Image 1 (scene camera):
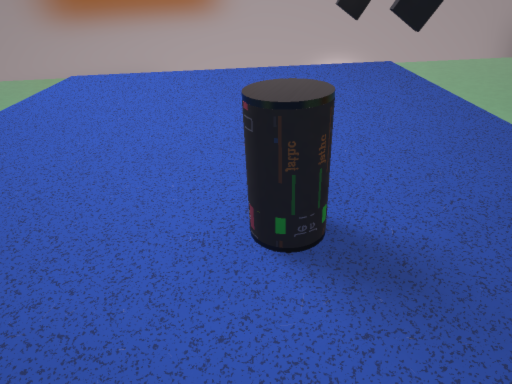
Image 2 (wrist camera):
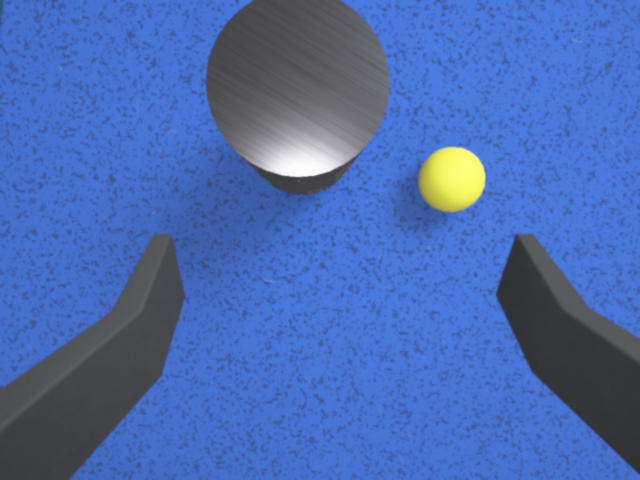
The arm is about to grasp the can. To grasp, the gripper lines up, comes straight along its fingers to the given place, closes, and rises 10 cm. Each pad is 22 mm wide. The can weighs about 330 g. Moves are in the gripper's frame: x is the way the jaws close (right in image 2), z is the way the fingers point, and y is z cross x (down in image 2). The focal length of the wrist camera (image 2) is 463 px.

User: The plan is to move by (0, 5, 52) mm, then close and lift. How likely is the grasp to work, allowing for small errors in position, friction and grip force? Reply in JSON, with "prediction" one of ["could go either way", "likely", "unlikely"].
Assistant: {"prediction": "unlikely"}
